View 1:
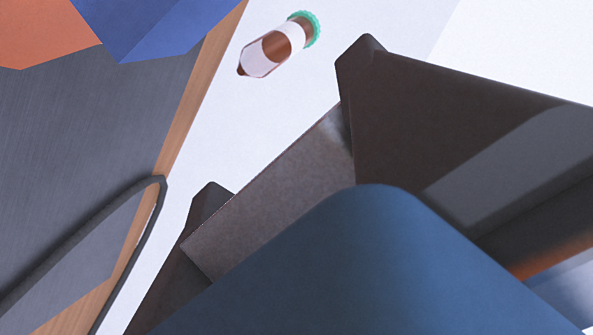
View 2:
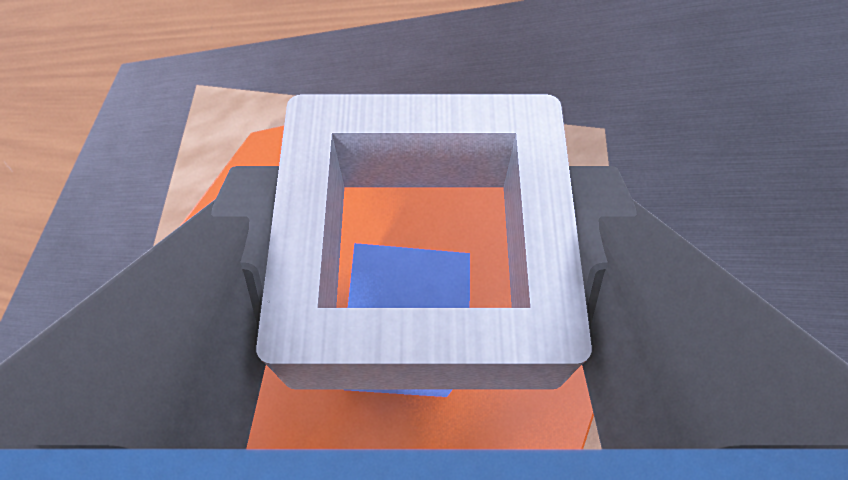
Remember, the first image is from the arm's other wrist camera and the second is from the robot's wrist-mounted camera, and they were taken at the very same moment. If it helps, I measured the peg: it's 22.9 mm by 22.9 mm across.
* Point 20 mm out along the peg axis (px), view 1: [255, 107]
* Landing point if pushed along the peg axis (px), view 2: [405, 325]
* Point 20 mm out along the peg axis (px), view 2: [421, 260]
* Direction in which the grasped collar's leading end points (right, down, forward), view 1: [-0.67, -0.74, -0.05]
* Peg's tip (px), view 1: [192, 22]
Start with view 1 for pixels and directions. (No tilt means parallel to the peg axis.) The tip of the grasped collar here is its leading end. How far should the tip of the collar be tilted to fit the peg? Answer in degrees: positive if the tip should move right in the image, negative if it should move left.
+6°
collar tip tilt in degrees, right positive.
-6
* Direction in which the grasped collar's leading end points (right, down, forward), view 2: [0.00, 0.44, 0.90]
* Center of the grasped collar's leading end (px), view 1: [280, 154]
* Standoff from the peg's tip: 30.1 mm
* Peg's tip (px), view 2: [409, 303]
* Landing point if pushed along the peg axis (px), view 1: [182, 20]
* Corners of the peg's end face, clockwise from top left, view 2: [354, 243], [470, 253], [469, 367], [342, 358]
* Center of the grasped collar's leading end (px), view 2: [423, 259]
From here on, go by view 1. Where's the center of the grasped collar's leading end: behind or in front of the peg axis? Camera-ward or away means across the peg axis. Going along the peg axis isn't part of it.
In front
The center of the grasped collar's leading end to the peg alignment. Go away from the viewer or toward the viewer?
Away
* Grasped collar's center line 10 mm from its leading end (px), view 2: [423, 227]
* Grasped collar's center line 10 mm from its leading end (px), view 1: [315, 193]
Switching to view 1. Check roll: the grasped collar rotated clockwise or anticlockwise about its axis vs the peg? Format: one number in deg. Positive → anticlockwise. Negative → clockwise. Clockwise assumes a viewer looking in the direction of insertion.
+2
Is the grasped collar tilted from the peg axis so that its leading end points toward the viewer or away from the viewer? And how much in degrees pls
3° away
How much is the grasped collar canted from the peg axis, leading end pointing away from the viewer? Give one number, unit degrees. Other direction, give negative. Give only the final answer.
+3
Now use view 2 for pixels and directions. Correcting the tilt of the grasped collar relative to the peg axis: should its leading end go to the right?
No
